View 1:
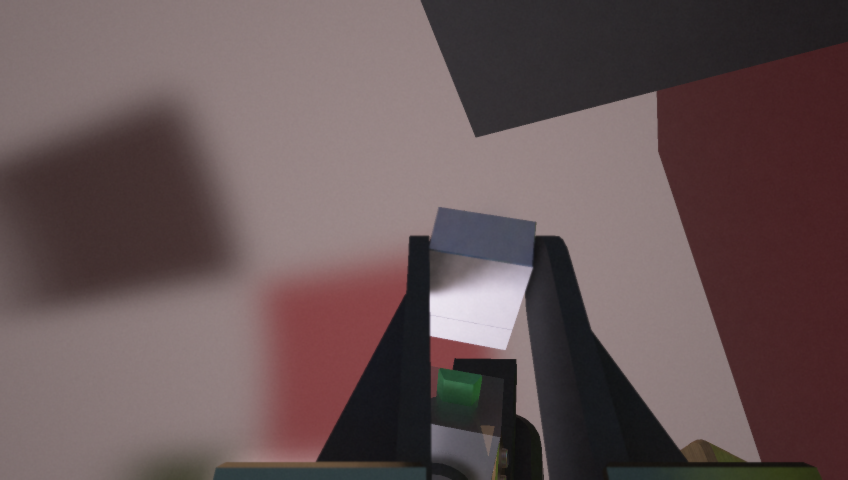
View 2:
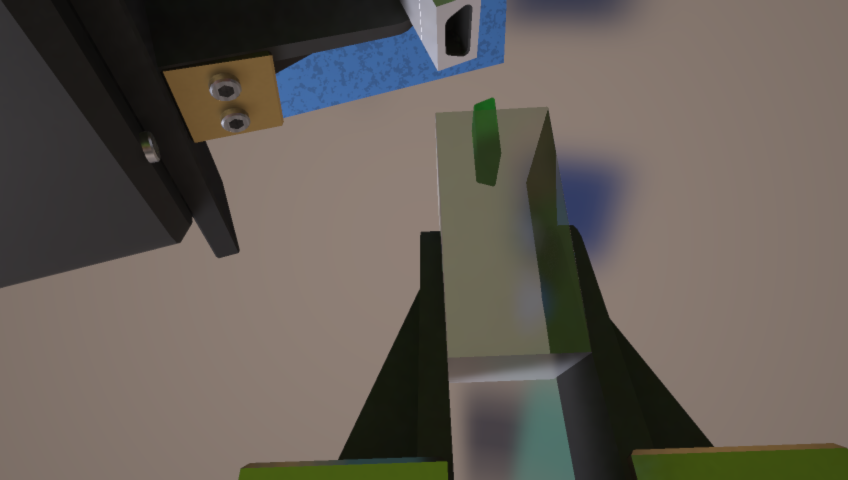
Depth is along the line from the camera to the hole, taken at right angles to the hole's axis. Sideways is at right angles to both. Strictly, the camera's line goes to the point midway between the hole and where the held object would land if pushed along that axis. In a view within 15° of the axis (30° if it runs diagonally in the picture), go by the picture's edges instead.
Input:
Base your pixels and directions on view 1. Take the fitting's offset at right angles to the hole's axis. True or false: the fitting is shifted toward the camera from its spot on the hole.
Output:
True
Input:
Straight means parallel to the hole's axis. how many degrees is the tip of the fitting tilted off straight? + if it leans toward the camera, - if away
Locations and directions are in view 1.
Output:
-20°
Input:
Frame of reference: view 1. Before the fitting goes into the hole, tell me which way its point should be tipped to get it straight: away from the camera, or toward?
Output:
Toward
